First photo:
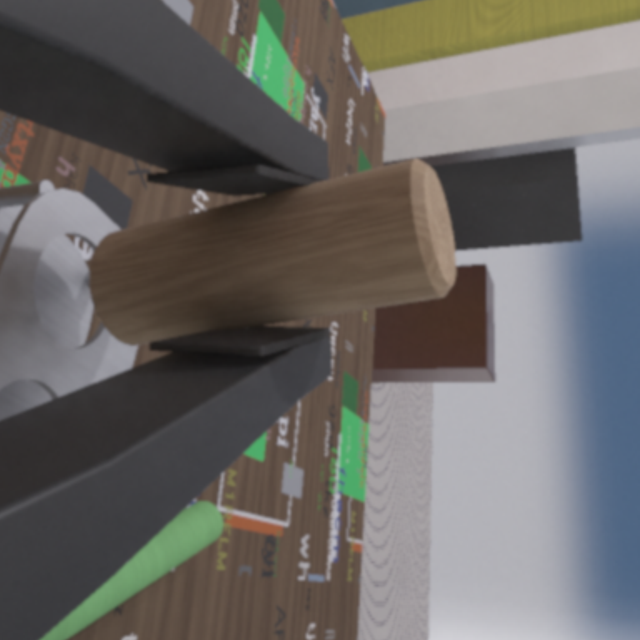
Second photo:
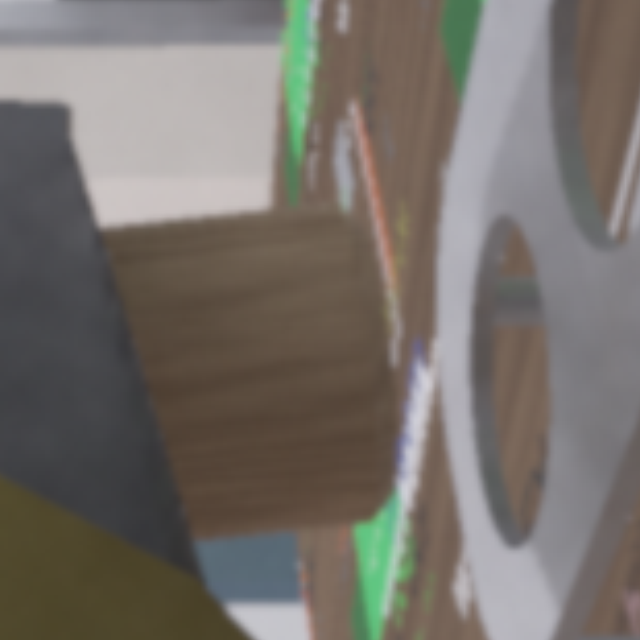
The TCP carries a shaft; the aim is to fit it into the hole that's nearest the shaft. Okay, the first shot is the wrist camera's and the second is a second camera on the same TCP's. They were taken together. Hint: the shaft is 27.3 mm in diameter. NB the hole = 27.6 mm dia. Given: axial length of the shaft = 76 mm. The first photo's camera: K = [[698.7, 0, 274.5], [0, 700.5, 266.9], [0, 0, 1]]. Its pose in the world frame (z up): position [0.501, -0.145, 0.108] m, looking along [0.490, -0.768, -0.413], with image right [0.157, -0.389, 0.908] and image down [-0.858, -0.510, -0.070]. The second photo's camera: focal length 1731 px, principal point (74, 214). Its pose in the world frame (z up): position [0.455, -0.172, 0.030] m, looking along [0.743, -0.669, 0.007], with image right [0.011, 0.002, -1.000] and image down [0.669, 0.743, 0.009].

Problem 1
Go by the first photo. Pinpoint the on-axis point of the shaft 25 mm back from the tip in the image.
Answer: (212, 271)
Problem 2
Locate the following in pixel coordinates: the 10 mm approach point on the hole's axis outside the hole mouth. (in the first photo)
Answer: (110, 288)
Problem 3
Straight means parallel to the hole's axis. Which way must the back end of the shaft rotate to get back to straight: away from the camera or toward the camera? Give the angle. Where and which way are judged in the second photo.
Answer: Toward the camera, 3°
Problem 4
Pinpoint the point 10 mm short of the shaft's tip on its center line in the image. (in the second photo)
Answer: (256, 371)
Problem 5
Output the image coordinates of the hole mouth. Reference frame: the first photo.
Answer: (76, 290)
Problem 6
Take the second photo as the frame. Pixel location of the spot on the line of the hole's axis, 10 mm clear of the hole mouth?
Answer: (384, 381)
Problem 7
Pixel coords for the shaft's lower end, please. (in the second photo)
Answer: (374, 359)
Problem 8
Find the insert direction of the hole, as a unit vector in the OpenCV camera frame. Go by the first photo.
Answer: [-0.91, 0.07, 0.41]
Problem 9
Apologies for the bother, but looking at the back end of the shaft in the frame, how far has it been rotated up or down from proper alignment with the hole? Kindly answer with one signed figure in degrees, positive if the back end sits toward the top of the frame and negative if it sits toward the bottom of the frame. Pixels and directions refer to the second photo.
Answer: -5°
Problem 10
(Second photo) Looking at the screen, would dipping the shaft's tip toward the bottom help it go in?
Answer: Yes
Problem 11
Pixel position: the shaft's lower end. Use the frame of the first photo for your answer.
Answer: (121, 289)
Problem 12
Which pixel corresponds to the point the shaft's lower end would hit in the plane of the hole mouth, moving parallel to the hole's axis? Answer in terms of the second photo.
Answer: (495, 358)
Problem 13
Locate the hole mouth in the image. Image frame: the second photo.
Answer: (505, 380)
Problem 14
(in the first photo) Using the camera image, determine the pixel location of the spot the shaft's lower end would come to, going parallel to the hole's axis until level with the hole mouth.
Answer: (87, 291)
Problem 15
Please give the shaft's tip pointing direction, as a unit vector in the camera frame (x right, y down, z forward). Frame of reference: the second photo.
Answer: [0.99, -0.11, -0.04]
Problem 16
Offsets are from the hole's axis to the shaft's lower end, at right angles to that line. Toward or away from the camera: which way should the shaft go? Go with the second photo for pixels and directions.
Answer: Toward the camera
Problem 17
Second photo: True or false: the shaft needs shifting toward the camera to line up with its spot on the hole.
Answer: True
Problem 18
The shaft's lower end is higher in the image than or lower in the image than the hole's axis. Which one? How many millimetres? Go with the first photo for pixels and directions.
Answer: 0.4 mm lower
